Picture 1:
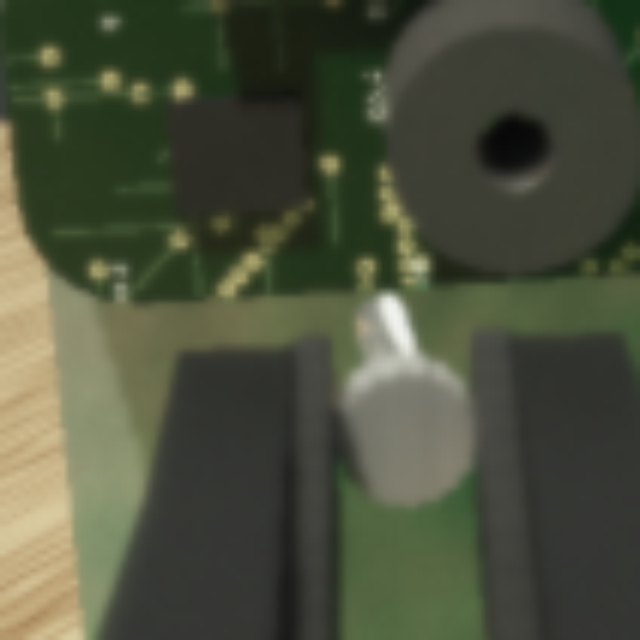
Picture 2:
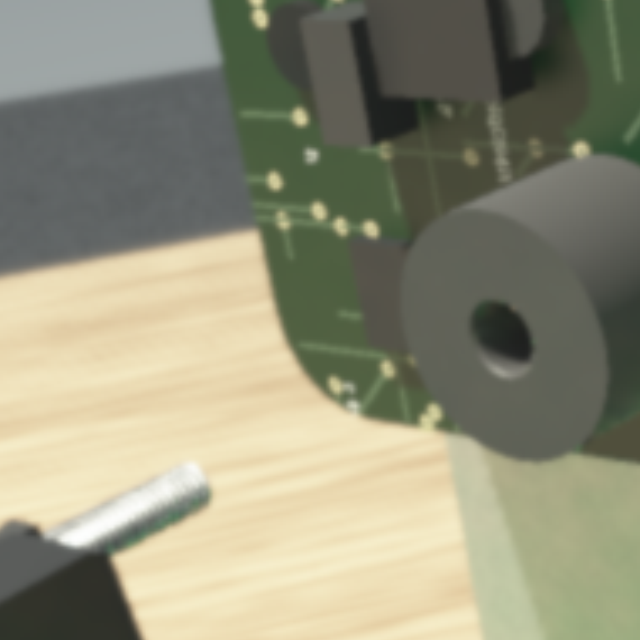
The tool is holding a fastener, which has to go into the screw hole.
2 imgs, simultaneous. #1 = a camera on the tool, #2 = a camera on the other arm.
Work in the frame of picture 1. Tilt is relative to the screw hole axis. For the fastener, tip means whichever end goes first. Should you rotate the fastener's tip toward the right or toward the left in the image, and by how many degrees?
Toward the right, 4°
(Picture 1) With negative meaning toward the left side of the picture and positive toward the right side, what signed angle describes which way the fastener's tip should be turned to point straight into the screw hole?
+4°
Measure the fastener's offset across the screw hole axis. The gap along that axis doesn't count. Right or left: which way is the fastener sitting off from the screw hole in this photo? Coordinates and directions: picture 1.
left
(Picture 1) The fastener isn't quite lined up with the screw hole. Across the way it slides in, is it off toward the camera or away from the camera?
away
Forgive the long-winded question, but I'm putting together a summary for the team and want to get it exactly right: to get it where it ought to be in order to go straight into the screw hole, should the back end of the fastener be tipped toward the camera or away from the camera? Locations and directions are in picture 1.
Away
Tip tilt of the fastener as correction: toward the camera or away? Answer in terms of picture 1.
As correction, the tip should be tilted 2° toward the camera.
